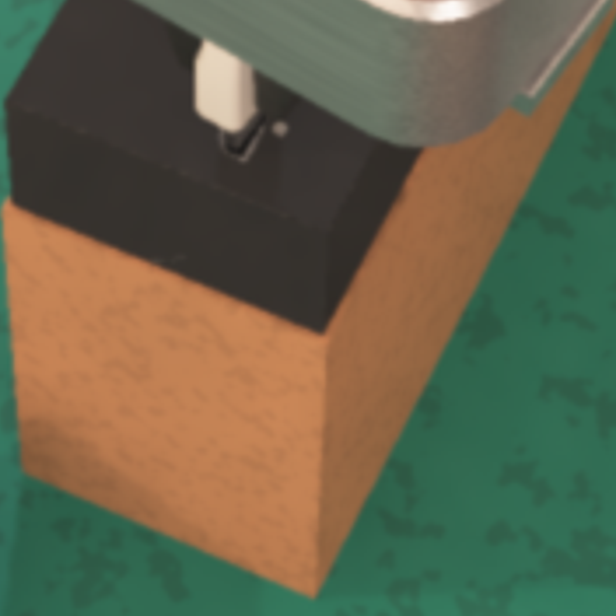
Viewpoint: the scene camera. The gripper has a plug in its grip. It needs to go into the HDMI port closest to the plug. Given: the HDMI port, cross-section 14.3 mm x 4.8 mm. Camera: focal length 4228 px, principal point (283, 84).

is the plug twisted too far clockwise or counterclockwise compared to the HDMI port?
clockwise
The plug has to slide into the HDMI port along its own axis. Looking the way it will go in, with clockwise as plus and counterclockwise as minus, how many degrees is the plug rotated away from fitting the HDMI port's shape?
+8°
